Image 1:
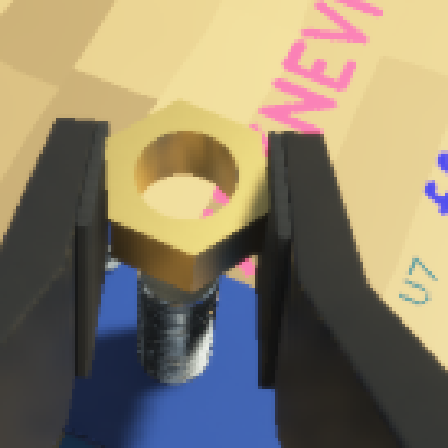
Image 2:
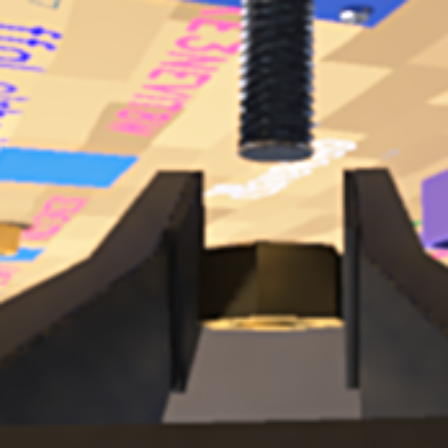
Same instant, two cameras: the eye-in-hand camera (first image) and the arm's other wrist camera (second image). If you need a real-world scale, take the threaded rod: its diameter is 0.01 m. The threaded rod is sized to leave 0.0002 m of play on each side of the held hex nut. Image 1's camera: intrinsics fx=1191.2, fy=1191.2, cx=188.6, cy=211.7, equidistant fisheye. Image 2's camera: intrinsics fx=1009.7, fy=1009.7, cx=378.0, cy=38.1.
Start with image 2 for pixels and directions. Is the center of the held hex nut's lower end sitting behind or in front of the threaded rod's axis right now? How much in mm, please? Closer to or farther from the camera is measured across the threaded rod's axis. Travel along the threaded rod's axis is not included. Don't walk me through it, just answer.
0 mm
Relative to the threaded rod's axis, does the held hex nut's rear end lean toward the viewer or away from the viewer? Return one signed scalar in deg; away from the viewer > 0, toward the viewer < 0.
0.0
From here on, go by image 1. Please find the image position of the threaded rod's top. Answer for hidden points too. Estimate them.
(179, 267)
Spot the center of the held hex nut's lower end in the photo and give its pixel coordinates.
(184, 216)
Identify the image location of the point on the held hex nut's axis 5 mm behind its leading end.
(185, 192)
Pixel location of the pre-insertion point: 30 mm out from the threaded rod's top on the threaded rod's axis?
(188, 118)
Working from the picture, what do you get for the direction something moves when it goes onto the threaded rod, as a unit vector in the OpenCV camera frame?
[-0.04, 0.50, 0.86]
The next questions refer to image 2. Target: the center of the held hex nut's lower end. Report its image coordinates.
(273, 250)
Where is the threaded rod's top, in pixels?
(276, 155)
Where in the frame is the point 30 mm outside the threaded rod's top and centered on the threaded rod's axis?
(272, 414)
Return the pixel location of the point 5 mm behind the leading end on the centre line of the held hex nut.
(272, 293)
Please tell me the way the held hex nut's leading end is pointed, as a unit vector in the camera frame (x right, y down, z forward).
[-0.02, -0.94, 0.34]
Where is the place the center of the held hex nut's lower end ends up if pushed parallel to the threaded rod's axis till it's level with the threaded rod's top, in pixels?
(274, 156)
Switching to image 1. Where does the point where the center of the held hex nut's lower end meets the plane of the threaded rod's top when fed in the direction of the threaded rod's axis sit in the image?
(180, 267)
